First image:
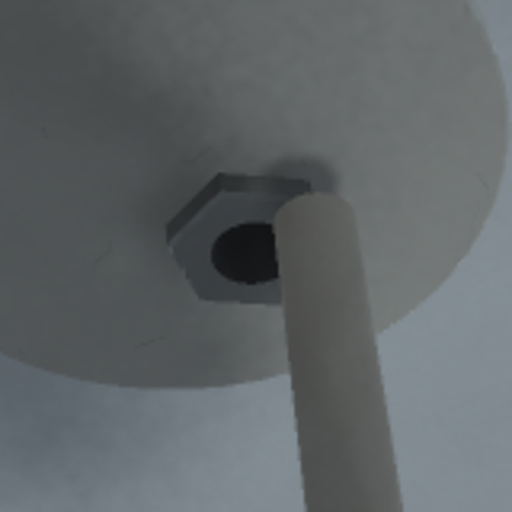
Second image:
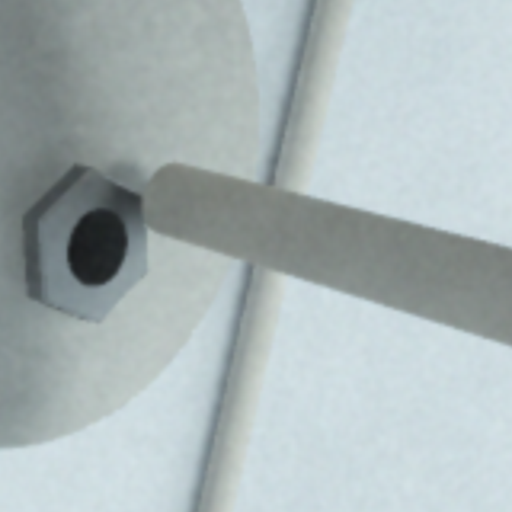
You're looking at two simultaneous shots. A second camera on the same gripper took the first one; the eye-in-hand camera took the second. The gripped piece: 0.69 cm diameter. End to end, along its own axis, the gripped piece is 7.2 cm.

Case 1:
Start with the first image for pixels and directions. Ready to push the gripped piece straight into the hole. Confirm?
No. Tilt the gripped piece's back end 4° nearer to the camera, pivoting on its tip. Shift the gripped piece 0.0055 m to the left and 0.0055 m further from the camera. Then slide it straight in.
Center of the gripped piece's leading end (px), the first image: (314, 221)
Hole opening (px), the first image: (253, 253)
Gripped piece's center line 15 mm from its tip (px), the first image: (334, 363)
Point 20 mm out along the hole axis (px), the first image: (270, 431)
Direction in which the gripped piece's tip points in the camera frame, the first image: [-0.12, -0.75, 0.65]
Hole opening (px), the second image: (97, 247)
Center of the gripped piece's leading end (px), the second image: (169, 198)
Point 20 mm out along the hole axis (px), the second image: (258, 286)
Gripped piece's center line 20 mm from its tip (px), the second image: (336, 246)
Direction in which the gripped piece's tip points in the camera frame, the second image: [-0.59, -0.29, 0.76]
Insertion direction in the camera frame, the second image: [-0.60, -0.22, 0.77]
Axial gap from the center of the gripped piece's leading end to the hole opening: 0.0027 m
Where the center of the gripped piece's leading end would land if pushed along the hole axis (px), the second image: (149, 195)
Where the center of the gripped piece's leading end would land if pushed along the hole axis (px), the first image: (311, 200)

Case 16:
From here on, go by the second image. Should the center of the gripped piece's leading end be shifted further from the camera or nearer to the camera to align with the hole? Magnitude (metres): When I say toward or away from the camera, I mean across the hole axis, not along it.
Nearer, 0.0051 m

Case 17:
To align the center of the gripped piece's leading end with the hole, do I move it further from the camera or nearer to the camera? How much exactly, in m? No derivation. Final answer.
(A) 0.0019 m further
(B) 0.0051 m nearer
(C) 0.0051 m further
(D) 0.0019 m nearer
B
